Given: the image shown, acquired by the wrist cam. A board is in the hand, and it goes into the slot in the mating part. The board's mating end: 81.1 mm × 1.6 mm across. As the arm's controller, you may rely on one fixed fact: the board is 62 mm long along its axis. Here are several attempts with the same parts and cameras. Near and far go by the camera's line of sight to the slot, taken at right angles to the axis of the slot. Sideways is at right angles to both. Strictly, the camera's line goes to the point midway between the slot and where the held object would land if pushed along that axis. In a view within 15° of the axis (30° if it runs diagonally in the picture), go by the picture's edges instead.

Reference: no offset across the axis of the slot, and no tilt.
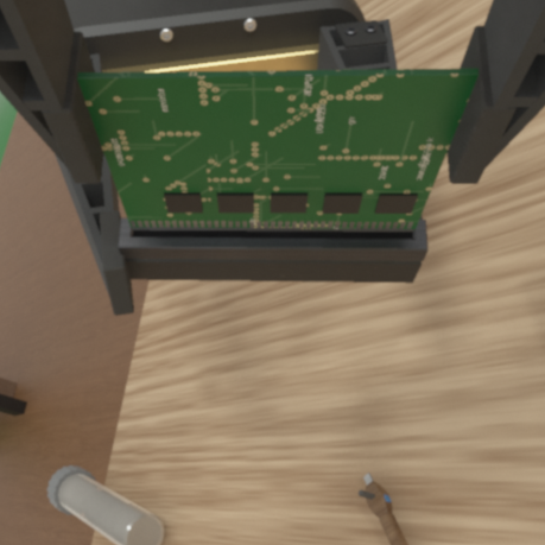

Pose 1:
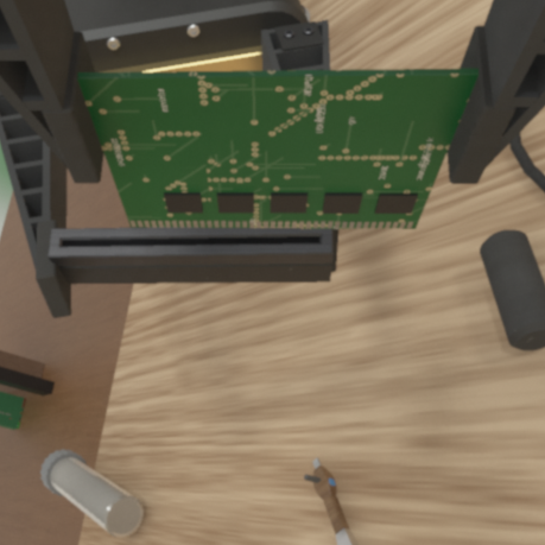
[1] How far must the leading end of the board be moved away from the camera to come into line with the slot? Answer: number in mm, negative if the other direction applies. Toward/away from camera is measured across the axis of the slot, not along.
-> +9.0
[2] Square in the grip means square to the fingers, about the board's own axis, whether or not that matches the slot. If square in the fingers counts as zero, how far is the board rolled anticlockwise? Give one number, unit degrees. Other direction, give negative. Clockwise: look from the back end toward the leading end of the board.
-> 0.0
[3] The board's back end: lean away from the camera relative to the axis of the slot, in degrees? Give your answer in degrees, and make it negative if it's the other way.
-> +1.5
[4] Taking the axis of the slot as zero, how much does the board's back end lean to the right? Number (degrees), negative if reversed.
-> +3.1
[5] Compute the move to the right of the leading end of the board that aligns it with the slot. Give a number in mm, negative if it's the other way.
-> -25.2
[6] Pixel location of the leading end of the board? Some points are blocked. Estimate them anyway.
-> (271, 225)
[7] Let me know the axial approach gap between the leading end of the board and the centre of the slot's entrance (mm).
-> 14.9

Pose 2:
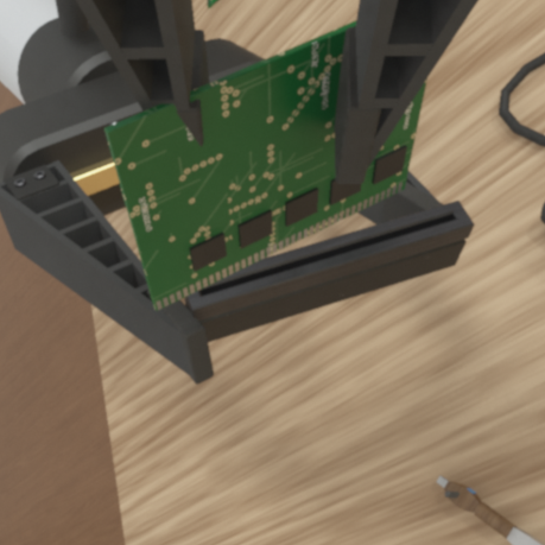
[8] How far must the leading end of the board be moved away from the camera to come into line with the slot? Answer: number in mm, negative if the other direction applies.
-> +7.7
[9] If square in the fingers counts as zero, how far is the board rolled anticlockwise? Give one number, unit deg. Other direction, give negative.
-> +31.9
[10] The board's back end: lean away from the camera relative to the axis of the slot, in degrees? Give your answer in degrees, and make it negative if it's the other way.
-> +2.9
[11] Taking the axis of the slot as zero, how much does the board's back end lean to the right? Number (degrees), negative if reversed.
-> -3.6
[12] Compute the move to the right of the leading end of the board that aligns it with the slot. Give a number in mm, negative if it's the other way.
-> +13.6
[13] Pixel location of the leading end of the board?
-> (284, 246)
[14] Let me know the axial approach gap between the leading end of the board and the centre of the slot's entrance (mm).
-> 10.3

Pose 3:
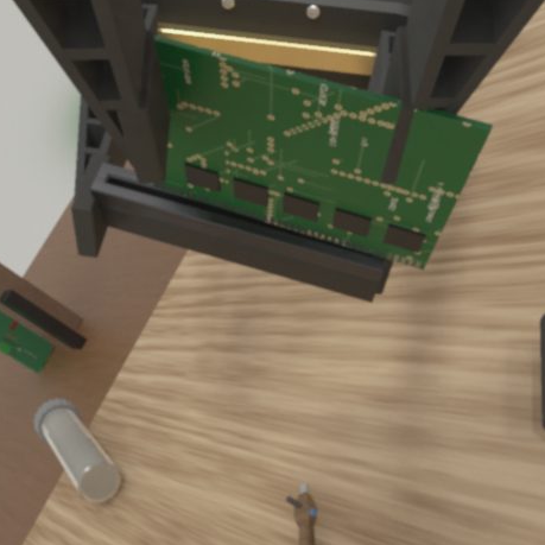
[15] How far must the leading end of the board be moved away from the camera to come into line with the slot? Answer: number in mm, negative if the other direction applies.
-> +4.4
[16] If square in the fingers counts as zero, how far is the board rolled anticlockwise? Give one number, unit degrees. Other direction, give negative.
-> -19.0
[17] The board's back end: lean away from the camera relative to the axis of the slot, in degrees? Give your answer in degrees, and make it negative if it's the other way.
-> -0.3
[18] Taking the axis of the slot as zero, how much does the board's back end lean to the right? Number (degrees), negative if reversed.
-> -0.1
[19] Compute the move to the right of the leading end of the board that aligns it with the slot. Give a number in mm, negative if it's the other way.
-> -13.8
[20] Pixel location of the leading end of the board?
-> (284, 225)
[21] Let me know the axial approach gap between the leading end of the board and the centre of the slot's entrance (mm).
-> 0.7

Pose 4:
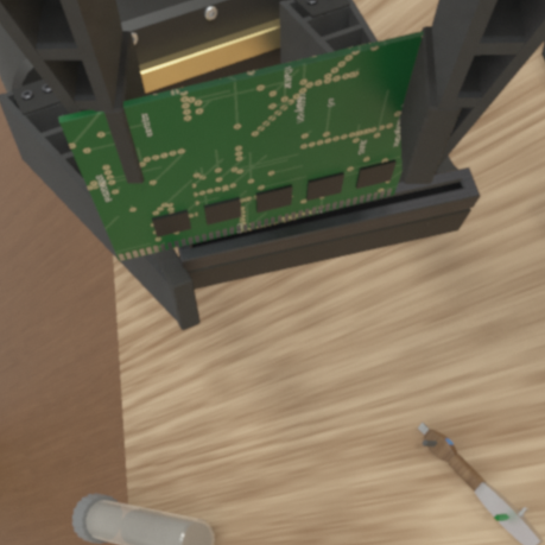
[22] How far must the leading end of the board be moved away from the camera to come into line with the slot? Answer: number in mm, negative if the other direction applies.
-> +8.8
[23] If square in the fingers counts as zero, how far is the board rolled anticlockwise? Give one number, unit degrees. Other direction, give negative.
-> +15.8
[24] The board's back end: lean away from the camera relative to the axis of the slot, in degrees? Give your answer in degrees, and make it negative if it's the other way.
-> +1.4
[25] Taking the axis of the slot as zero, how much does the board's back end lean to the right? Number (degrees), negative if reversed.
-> -2.4
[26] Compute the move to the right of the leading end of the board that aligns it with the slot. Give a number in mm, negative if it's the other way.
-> +19.8
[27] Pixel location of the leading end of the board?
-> (256, 225)
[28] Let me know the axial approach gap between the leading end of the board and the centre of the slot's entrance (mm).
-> 2.6

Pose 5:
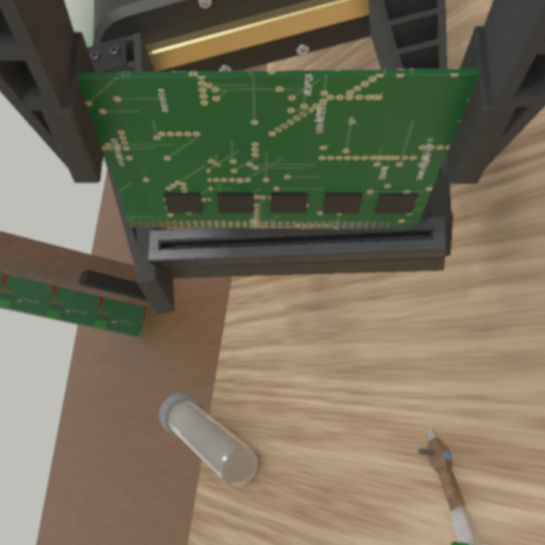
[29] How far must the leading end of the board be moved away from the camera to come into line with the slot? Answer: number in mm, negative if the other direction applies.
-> -2.4
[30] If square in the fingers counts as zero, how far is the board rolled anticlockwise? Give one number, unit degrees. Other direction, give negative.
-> 0.0
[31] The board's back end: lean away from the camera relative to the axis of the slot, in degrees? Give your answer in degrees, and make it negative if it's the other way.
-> +3.3
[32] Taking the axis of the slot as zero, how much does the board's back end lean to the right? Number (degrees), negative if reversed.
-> +15.7
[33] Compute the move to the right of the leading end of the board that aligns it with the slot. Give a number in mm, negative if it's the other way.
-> +2.3
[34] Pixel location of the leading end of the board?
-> (271, 225)
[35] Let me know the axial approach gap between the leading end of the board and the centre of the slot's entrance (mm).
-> 10.1

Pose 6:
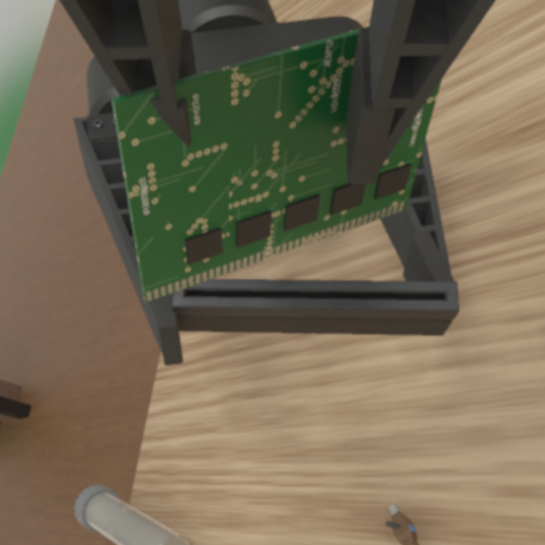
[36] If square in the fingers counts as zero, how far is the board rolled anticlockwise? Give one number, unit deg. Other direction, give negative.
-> +27.7
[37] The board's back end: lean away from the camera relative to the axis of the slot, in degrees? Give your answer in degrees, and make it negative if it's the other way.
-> +15.4
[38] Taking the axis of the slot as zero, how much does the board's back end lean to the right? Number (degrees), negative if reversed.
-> +0.6
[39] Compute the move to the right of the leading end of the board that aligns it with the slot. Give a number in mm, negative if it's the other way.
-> +11.0
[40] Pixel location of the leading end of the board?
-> (280, 252)
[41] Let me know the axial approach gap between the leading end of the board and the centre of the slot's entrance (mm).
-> 27.9

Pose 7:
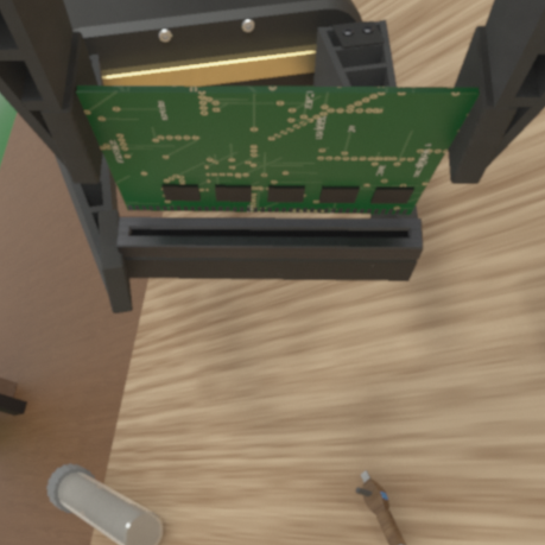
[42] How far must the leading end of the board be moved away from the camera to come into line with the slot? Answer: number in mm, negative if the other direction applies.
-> -3.7
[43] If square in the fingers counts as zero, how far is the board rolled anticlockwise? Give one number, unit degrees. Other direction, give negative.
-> -0.1
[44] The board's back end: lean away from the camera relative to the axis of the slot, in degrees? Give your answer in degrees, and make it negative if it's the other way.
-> -8.1
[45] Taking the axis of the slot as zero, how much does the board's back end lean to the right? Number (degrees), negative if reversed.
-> +1.2
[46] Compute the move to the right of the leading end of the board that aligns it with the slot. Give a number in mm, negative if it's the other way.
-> +0.1
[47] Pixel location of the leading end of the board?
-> (267, 210)
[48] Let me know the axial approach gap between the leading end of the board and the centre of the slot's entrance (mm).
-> 6.0
